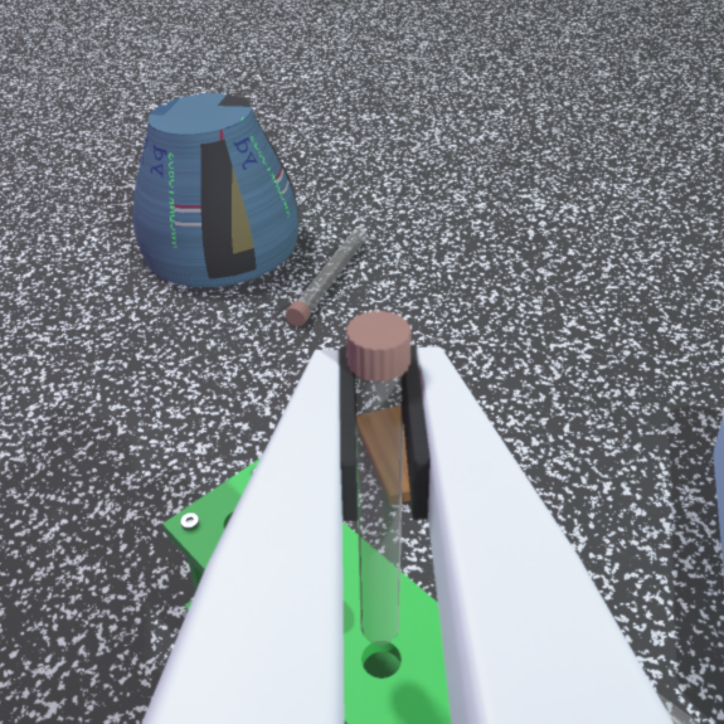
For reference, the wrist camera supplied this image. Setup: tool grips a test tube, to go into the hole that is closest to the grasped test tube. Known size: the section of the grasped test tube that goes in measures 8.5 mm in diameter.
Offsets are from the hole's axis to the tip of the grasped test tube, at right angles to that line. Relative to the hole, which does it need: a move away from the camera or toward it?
away
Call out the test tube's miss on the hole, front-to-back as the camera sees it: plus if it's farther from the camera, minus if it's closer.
-1.0 mm
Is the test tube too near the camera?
Yes
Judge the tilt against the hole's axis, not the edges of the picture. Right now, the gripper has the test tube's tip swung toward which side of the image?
Left
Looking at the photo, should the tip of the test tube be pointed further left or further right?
It should be pointed further right.
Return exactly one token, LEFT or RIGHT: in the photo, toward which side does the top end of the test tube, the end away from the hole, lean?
RIGHT
